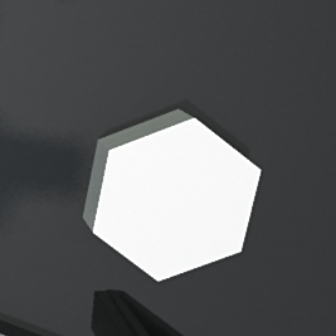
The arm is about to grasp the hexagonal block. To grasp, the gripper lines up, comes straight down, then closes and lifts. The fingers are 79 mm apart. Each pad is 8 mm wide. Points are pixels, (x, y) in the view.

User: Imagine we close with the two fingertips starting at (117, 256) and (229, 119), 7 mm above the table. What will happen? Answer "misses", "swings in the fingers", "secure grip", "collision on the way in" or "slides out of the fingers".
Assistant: secure grip
